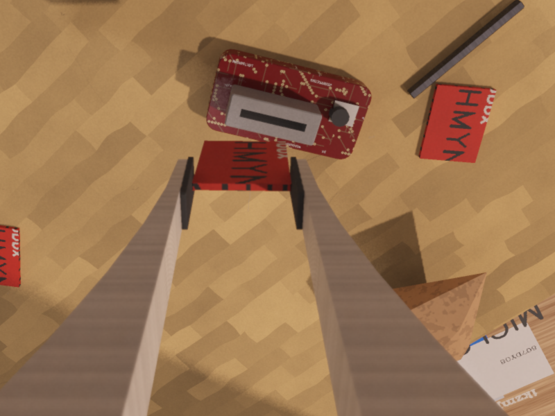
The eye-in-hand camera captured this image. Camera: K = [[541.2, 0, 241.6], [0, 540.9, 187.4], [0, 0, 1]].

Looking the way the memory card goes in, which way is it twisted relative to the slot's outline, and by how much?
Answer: Counterclockwise, 14°

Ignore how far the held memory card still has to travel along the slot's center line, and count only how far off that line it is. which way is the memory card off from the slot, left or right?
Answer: left

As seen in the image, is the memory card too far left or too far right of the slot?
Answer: Too far left

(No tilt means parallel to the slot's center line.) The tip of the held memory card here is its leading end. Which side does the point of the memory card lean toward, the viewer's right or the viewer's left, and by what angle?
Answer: The viewer's right, 2°

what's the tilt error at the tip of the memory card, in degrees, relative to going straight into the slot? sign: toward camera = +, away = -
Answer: -2°

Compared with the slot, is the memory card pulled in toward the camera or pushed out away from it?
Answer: Pulled in
